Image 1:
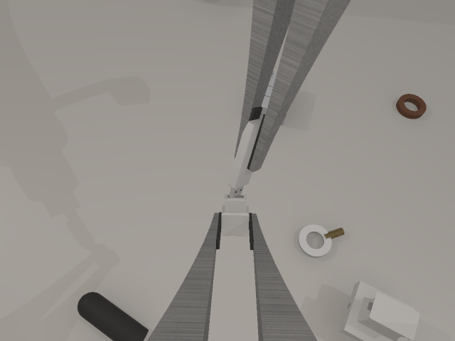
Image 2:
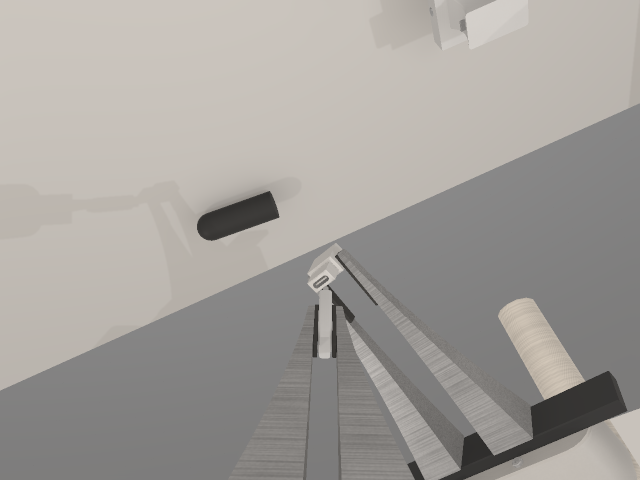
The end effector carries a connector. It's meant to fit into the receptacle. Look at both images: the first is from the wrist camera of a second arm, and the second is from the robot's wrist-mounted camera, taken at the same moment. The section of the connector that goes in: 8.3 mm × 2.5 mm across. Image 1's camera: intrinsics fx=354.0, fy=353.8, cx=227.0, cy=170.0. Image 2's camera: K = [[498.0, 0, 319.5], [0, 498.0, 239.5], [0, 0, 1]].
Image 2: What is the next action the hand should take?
Swing the connector's rear end 9° to the left and 10° away from the viewer, pivoting on its tip. Turn it 45° clockwise, as seen from its rear end. Shift the connector 4 mm to the left and 2 mm toward the viewer. Then slide it straight in.
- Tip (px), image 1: [235, 194]
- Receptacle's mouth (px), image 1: [235, 196]
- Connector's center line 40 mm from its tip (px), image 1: [255, 126]
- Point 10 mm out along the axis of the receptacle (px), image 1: [235, 180]
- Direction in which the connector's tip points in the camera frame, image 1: [-0.22, 0.81, 0.54]
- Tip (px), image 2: [325, 294]
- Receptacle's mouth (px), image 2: [320, 281]
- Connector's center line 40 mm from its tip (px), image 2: [324, 343]
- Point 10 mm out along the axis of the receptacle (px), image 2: [315, 293]
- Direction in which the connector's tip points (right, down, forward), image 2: [0.02, -0.34, 0.94]
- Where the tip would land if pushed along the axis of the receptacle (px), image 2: [327, 289]
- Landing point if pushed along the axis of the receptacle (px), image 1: [235, 201]
